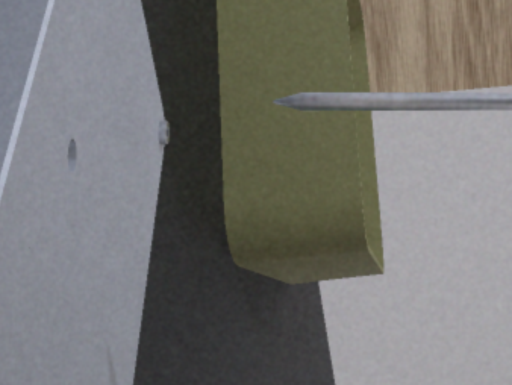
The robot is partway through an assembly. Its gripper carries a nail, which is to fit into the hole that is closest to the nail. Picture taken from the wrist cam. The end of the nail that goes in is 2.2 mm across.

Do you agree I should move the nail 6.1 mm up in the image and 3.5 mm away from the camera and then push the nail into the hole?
Not yet. That move goes the wrong way. Move the nail 6.1 mm down in the image and 3.5 mm away from the camera. Then slide it straight in.
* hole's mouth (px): (72, 155)
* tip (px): (273, 101)
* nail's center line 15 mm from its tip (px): (402, 101)
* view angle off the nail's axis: 88 degrees
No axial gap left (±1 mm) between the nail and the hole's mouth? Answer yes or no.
no
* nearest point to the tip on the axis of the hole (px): (274, 153)
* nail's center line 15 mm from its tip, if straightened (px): (402, 101)
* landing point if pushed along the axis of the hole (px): (64, 101)
